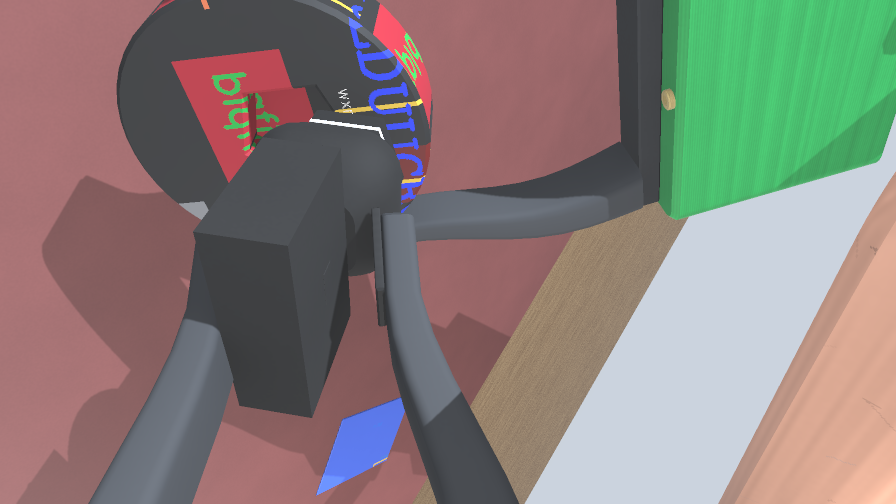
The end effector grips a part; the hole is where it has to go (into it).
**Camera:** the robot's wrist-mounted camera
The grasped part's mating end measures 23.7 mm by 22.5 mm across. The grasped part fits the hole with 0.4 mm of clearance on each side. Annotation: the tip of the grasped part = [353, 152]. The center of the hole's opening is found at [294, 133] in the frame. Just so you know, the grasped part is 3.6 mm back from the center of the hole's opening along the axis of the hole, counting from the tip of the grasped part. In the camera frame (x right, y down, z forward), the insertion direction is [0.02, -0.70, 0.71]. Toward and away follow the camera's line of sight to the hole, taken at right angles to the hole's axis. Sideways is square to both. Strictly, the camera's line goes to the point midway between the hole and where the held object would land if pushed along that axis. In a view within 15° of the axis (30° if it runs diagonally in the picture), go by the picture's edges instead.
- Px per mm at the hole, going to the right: 4.6

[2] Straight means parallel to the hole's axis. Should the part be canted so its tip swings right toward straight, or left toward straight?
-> Left
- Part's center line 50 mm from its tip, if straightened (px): [315, 327]
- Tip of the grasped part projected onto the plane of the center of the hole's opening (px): [355, 142]

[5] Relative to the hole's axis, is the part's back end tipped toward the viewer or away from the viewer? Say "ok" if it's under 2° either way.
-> ok

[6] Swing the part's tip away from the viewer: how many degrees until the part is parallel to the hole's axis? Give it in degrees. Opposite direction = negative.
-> -1.0
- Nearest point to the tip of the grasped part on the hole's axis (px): [291, 142]

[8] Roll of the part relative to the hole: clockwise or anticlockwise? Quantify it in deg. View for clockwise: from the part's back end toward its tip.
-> Clockwise, 10.8°

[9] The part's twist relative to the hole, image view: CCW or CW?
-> CW

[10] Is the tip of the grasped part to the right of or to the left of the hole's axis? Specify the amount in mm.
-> Right, 13.6 mm

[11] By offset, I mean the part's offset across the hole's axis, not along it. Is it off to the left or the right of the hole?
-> right
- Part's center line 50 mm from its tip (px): [273, 311]
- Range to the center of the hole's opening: 14.8 cm
